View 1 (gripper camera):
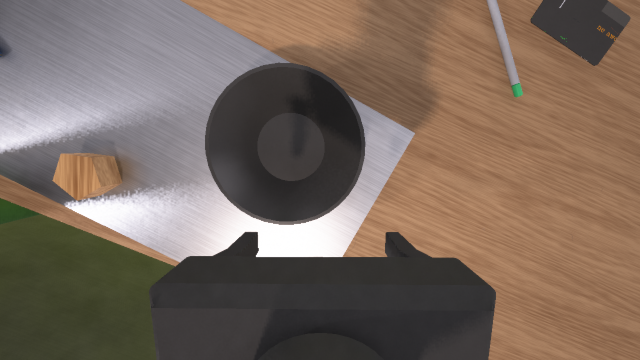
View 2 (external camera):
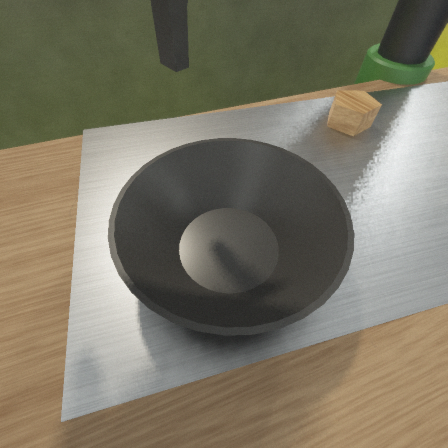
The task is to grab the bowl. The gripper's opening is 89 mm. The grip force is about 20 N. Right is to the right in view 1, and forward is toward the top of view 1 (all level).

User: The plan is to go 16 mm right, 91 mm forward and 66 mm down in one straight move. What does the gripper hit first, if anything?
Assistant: Nothing
